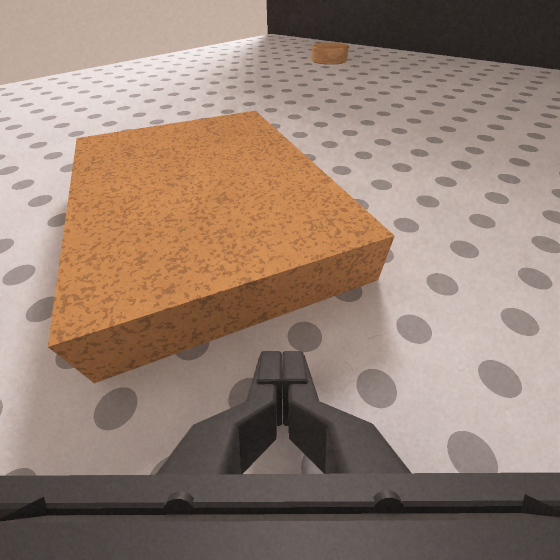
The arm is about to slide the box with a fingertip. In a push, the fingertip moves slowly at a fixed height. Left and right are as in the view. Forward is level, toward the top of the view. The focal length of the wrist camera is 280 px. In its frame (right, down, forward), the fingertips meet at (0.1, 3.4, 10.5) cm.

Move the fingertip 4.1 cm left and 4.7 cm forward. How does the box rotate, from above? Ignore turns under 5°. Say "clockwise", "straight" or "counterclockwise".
clockwise

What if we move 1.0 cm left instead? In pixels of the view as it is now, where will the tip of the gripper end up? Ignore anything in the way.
(256, 371)
